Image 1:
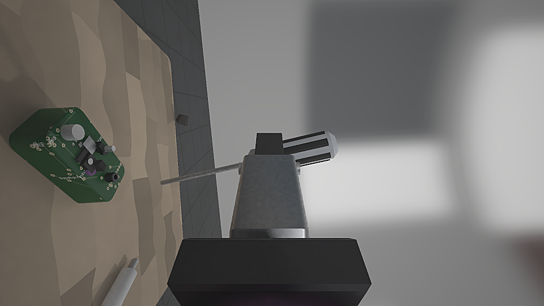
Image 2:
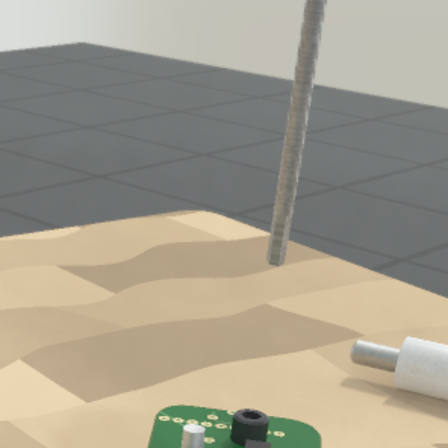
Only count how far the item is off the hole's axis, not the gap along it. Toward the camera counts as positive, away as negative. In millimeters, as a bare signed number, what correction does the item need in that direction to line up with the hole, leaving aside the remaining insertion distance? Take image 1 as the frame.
6

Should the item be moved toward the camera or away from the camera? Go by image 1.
toward the camera

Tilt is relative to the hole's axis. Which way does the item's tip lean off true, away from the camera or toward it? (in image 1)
Away

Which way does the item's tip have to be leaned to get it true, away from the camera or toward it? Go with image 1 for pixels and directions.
Toward

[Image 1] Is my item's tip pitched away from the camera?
Yes.

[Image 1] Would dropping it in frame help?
No

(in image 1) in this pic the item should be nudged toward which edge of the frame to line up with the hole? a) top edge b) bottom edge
a

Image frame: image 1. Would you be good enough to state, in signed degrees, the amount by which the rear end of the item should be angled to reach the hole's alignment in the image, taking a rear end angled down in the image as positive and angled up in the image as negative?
+9°

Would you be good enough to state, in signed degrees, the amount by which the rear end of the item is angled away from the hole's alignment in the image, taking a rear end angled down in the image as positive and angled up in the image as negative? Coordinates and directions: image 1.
-9°

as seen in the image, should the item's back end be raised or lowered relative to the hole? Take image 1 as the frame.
it should be lowered.
